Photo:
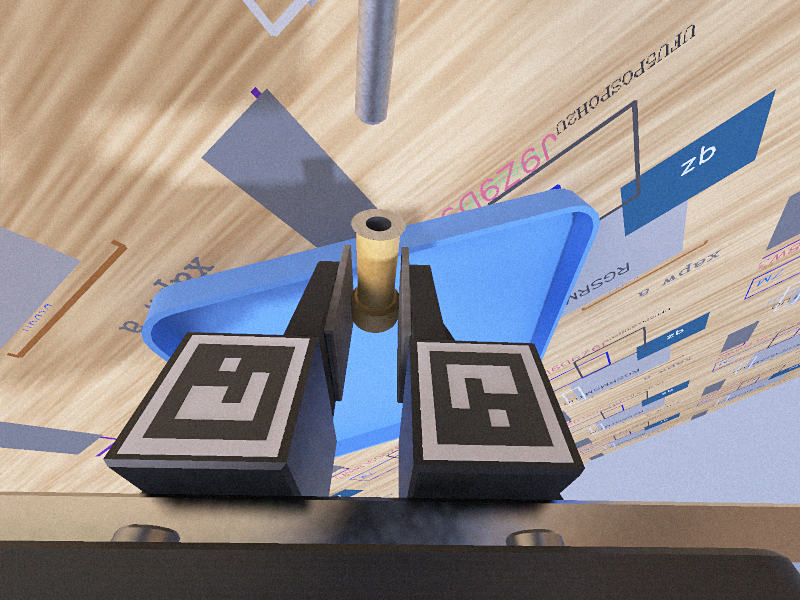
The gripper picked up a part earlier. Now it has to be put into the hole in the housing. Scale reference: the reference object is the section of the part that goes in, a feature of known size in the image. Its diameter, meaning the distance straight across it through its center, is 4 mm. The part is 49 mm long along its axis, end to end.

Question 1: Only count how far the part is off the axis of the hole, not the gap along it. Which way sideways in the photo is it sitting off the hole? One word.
left

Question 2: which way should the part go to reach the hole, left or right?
right

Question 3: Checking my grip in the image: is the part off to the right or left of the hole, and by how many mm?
Left, 2 mm

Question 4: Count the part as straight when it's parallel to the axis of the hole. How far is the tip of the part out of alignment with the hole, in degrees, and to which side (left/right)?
4 degrees, left

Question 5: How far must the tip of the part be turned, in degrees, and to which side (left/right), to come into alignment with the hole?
4 degrees, right

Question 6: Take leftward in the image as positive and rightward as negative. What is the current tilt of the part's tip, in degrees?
4°

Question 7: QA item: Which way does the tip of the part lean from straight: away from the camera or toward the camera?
The tip leans 8° away from the camera.

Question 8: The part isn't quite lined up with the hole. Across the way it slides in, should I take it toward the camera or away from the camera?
away

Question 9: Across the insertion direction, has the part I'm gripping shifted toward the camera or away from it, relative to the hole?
It has shifted toward the camera.
